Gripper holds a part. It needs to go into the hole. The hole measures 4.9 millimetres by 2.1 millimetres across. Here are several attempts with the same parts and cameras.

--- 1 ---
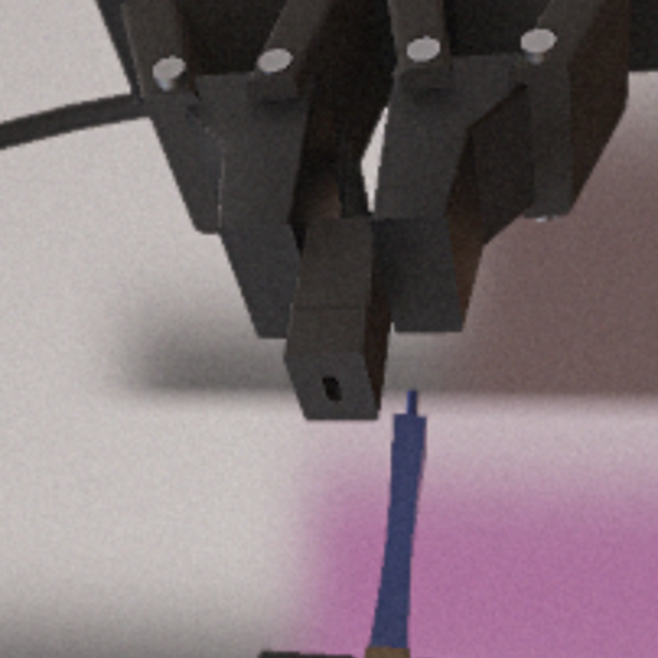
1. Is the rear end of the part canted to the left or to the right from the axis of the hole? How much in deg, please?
1° right

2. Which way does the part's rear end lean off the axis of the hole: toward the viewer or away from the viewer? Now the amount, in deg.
5° toward

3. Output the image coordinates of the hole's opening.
(332, 389)

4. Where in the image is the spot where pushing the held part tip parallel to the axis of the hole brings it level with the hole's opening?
(413, 395)

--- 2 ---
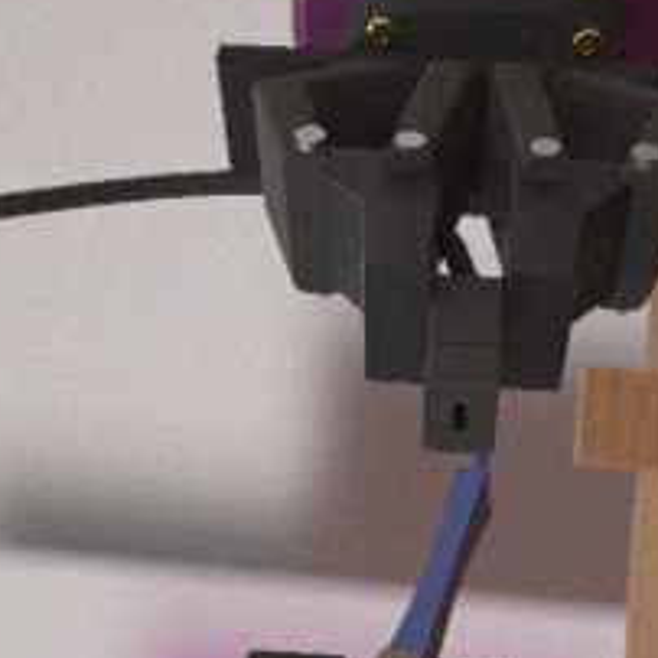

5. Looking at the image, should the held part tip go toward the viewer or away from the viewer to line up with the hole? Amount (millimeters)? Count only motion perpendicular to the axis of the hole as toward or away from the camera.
0.1 mm away

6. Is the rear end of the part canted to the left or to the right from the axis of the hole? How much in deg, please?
10° left

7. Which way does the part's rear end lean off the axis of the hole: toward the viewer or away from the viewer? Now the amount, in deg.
7° toward

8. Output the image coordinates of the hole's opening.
(460, 417)

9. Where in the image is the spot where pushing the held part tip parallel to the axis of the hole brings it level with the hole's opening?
(485, 418)
